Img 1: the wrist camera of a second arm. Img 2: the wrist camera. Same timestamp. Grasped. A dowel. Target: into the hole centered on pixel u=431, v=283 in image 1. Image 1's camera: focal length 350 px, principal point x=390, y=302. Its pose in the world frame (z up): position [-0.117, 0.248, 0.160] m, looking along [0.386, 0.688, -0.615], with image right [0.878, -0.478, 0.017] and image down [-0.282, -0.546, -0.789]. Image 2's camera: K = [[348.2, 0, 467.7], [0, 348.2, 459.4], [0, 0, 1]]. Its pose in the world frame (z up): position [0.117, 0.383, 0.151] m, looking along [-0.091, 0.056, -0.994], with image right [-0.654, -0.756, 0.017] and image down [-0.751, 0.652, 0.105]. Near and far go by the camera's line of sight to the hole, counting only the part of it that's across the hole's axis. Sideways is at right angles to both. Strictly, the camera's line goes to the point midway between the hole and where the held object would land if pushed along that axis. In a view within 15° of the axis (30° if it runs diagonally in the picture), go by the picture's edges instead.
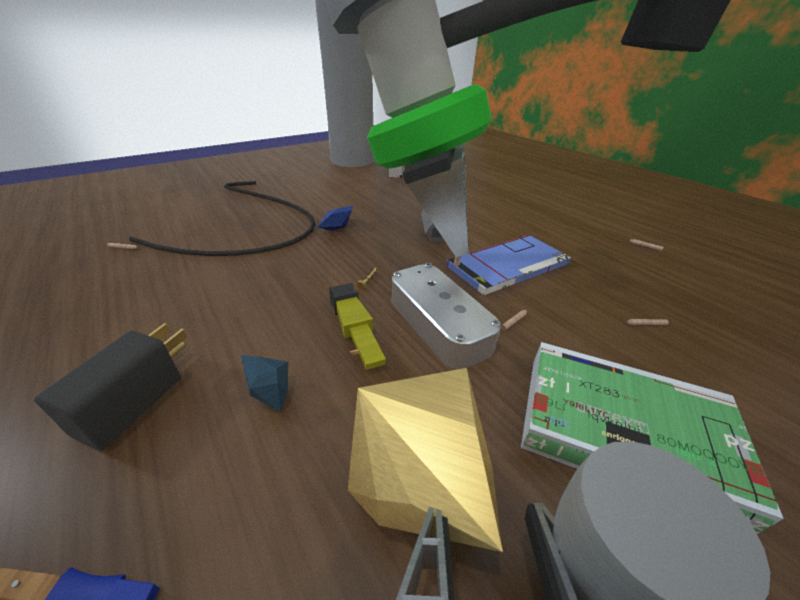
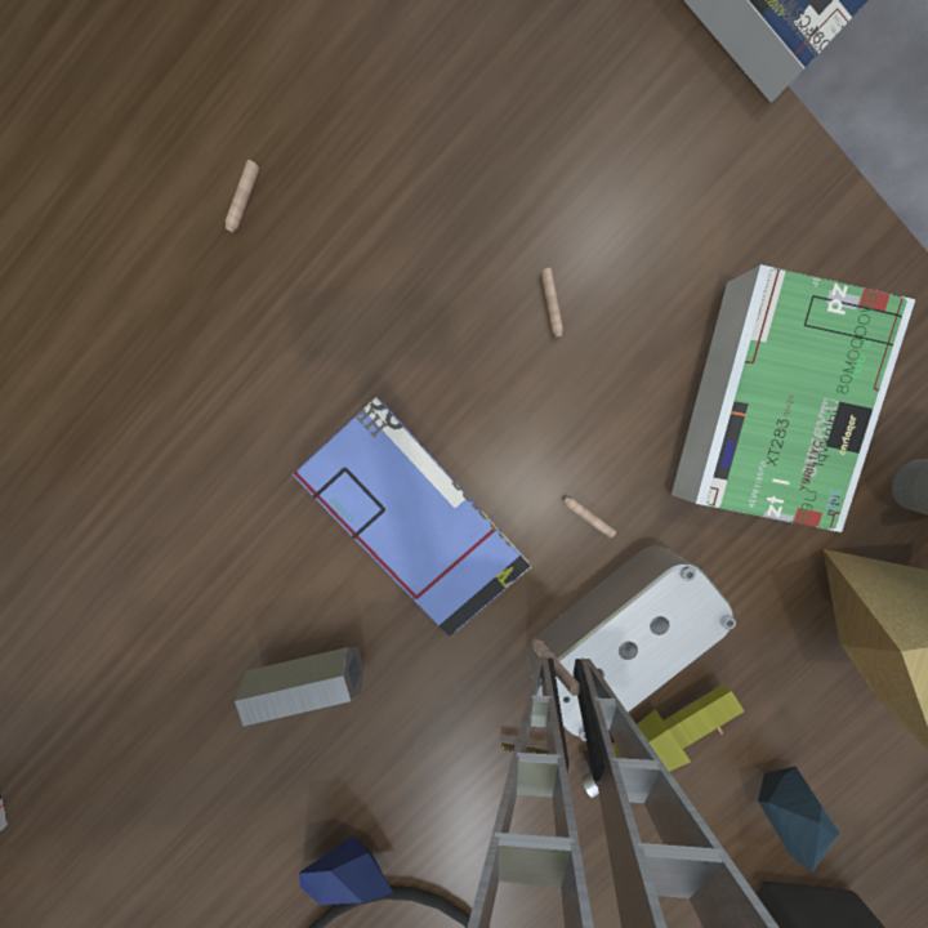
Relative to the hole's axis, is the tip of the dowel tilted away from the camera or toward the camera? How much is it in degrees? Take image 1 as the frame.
17 degrees away
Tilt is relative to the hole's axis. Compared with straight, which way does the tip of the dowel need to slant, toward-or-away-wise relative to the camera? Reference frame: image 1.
Toward the camera
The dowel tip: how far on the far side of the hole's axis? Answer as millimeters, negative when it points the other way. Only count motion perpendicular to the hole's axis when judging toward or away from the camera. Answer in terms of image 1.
25.4
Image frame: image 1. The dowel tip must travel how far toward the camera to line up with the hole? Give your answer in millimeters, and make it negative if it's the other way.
25.4
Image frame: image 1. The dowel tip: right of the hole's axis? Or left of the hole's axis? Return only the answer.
Right
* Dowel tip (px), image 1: x=456, y=266
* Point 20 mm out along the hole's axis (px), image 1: x=434, y=258
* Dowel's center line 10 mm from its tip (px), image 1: x=458, y=256
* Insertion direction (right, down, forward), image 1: [-0.02, 0.79, 0.61]
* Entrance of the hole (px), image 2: x=597, y=675
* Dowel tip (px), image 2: x=534, y=641
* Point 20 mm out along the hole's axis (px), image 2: x=619, y=717
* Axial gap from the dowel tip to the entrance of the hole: 0.5 mm
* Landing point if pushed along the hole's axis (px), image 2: x=534, y=640
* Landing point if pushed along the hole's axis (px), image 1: x=456, y=266
